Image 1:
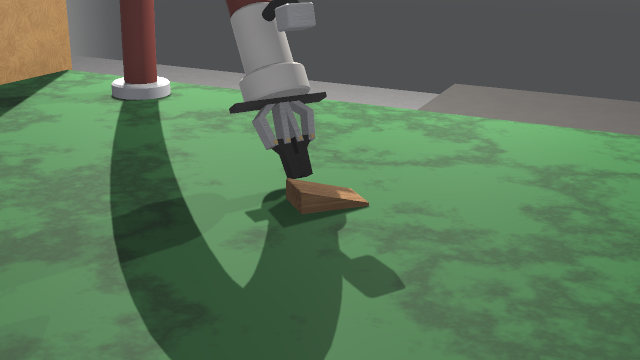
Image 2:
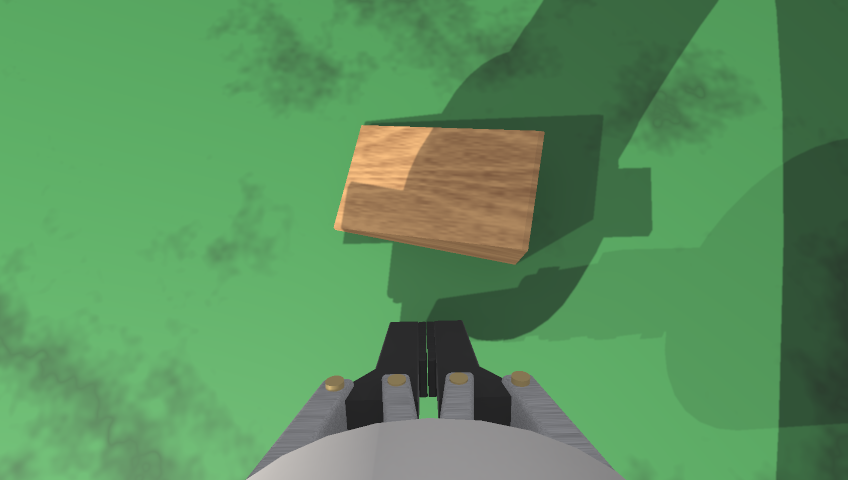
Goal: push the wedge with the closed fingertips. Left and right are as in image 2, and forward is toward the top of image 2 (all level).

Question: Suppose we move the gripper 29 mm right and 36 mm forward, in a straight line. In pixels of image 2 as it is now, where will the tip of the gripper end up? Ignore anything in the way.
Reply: (508, 234)

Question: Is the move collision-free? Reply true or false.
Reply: false

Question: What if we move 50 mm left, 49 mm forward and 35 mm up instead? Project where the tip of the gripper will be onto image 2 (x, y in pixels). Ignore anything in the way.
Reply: (254, 156)

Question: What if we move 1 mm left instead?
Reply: (424, 338)

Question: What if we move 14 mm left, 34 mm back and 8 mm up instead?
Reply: (380, 452)

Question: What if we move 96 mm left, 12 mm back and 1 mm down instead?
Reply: (136, 374)
